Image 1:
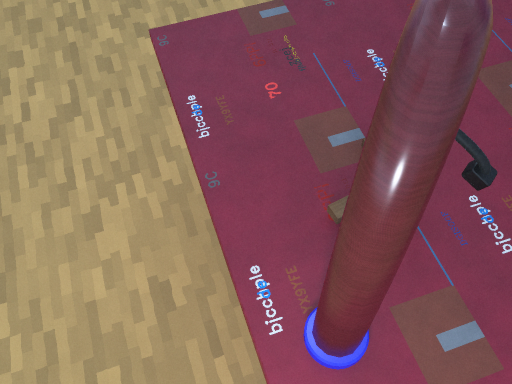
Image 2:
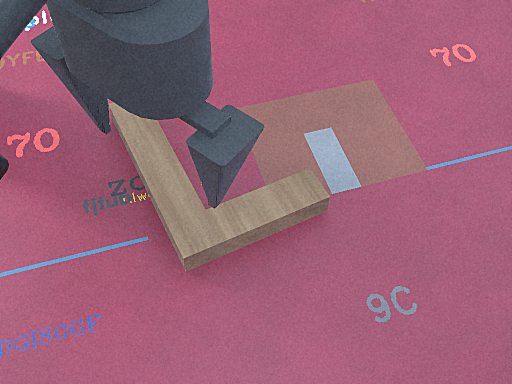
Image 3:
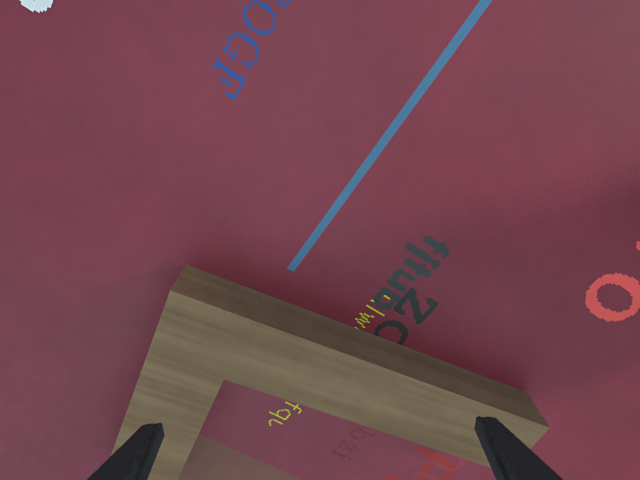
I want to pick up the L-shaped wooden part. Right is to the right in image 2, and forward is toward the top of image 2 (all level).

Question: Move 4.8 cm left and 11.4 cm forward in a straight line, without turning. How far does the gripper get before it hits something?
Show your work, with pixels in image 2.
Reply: Path of the gripper's tip: (157, 166) to (111, 53)
Height above the table: 4.7 cm to 4.7 cm
Nothing is in the way.
Answer: All the way
